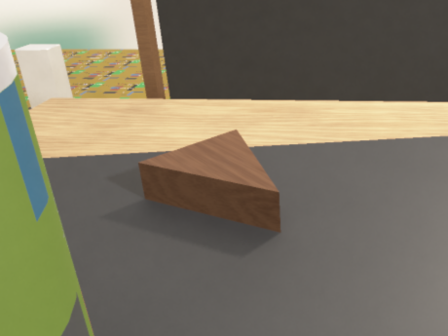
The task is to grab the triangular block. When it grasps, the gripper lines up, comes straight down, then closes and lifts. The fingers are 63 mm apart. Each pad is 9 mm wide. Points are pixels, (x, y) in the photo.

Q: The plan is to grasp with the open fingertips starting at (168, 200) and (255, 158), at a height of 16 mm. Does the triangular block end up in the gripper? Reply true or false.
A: true
